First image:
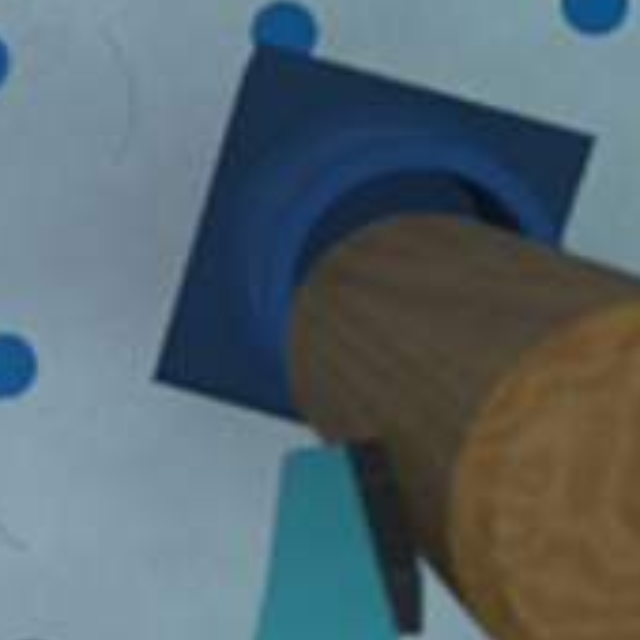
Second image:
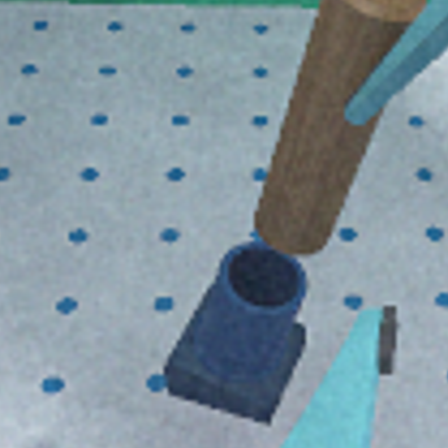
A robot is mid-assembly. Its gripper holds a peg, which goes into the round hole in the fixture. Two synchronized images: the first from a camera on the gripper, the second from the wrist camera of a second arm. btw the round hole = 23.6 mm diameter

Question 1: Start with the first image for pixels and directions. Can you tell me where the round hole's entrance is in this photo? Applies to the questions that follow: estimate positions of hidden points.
(414, 289)

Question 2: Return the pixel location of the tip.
(416, 344)

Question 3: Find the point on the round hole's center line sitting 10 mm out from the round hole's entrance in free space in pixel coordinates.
(426, 299)

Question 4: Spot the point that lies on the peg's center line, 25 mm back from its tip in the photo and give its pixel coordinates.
(468, 380)

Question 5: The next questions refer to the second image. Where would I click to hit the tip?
(290, 230)

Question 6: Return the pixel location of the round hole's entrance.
(263, 277)

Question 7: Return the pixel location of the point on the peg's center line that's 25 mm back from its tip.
(312, 171)

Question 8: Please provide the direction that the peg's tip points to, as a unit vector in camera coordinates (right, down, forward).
[-0.30, 0.57, 0.76]

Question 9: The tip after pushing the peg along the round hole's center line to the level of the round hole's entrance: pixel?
(269, 285)

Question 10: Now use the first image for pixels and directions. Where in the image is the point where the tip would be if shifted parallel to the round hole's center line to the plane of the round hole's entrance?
(383, 310)

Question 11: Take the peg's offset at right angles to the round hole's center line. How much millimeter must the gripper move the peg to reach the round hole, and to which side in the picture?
2.8 mm to the right

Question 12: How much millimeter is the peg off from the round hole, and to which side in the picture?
2.8 mm to the left

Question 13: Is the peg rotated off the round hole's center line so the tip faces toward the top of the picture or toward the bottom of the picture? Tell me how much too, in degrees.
0°

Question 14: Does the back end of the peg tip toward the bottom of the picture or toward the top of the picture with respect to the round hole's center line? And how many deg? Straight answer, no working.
0°

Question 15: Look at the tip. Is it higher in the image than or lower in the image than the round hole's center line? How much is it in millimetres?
2.1 mm lower

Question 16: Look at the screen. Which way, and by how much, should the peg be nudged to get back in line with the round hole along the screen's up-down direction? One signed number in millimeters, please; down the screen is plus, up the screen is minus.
-2.1 mm
